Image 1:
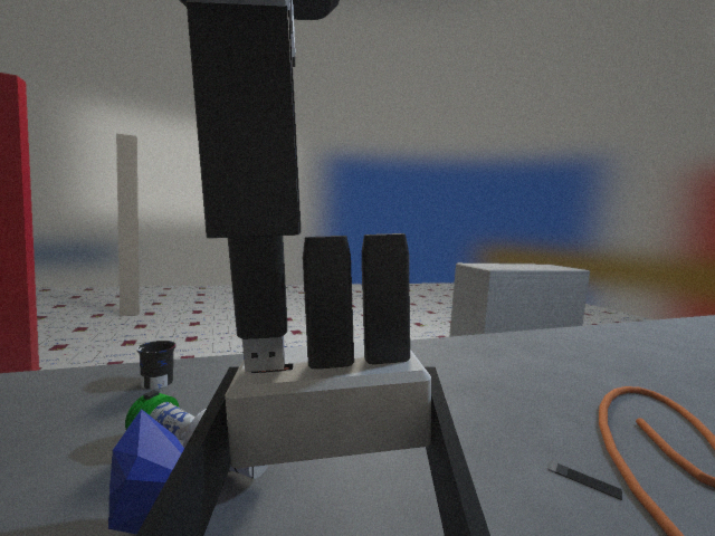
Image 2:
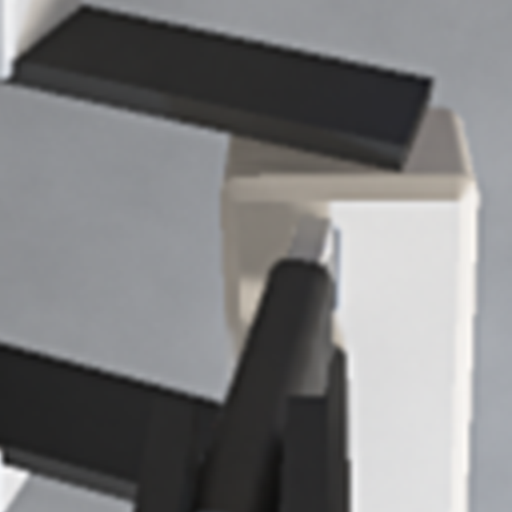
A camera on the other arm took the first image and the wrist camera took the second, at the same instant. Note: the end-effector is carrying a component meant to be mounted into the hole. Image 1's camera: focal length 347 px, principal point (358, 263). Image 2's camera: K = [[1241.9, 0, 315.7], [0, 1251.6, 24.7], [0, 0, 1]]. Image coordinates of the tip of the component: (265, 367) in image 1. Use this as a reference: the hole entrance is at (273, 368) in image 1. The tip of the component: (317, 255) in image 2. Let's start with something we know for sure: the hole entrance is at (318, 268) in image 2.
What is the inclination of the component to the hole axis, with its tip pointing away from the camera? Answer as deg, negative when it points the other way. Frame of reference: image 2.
-1
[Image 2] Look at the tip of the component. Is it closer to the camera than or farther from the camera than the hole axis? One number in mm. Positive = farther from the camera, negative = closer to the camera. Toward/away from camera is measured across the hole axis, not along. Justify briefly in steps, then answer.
Image 2: tip at (317, 255), hole at (318, 268)
Image 1: tip at (265, 367), hole at (273, 368)
Let g be the gap along the axis, d the offset away from image 2's camera, and s the offset to the right in image 2
s ≈ -0.1 mm
In image 2 it looks -1.6 mm out along the axis: 0.53 g + 0.85 d = -1.6
In image 1 it looks 0.6 mm out along the axis: 0.92 g - 0.06 d + 0.38 s = 0.6
Solving: g = 0.5 mm, d = -2.2 mm
Final answer: -2.2
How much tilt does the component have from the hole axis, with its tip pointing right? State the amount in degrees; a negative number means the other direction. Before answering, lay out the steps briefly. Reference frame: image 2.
Tip at (317, 255)
30 mm back along its center line: (274, 404)
If it were straight, that would be at (315, 402)
The difference has a component of 41.3 px left
At about 9.17 px/mm, that's 41.3 / 9.17 = 4.5 mm
Its tail end leans asin(4.5 / 30) = 9° that way, so its tip points right
Final answer: 9
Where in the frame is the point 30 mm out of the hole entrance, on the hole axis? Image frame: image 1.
(267, 275)
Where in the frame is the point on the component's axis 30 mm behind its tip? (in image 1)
(258, 277)
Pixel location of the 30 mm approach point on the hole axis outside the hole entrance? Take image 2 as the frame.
(316, 416)
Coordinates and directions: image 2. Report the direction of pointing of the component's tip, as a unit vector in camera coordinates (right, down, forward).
[0.16, -0.37, 0.92]
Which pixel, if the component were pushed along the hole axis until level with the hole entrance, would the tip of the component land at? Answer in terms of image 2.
(317, 253)
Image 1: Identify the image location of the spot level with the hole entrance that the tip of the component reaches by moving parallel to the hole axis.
(265, 368)
